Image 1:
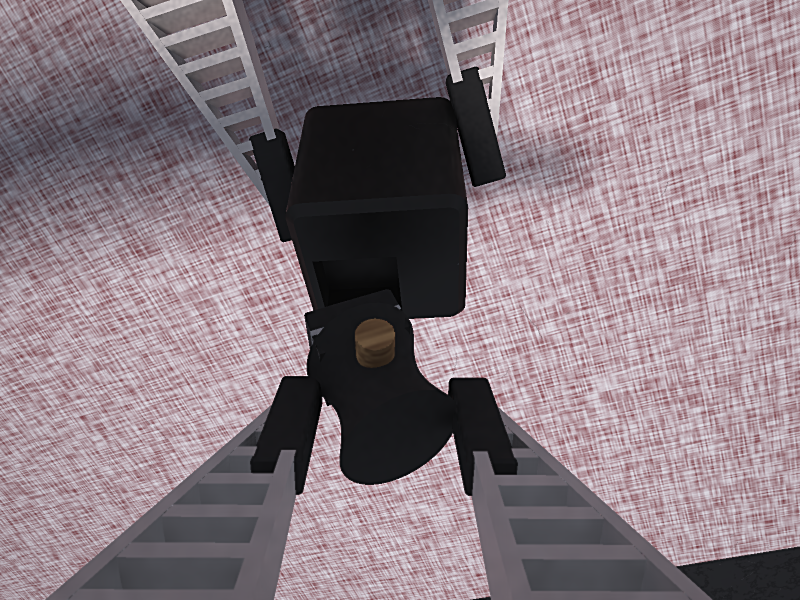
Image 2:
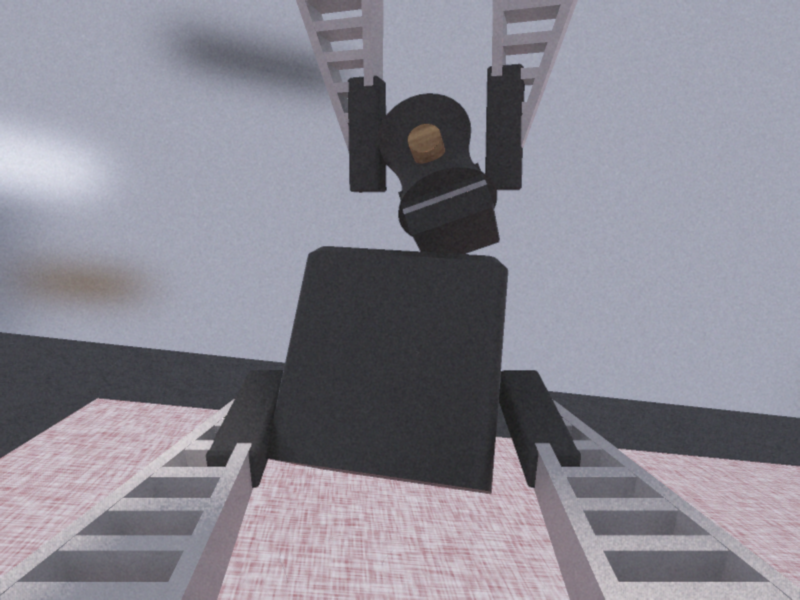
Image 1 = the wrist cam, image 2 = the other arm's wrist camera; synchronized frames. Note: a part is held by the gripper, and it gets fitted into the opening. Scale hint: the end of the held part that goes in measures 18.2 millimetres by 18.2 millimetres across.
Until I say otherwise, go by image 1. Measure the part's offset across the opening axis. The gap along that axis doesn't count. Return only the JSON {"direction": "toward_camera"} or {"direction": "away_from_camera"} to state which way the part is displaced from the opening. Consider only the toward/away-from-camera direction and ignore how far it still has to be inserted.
{"direction": "toward_camera"}
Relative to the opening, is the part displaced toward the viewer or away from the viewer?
Toward the viewer
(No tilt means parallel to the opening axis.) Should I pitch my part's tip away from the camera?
No.
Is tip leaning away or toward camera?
away
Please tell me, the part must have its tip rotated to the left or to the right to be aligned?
To the right.
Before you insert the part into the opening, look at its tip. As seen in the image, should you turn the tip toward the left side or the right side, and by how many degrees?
The right side, 22 degrees
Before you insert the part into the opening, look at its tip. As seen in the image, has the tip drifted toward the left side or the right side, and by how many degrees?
The left side, 22 degrees
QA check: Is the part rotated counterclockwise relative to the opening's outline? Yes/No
No
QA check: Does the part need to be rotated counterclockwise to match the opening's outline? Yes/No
Yes
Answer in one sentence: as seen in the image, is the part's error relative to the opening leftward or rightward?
Its error is leftward.
